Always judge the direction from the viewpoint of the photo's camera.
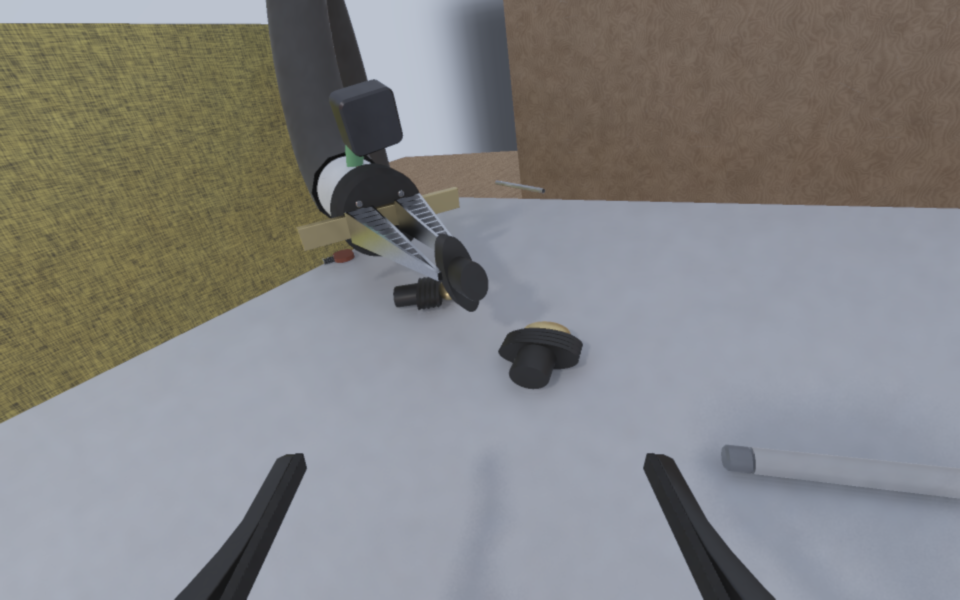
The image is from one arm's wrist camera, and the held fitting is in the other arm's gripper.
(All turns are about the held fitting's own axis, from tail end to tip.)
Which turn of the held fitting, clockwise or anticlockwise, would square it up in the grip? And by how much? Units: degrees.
clockwise, 6 degrees

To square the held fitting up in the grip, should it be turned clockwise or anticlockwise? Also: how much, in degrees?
clockwise, 6 degrees
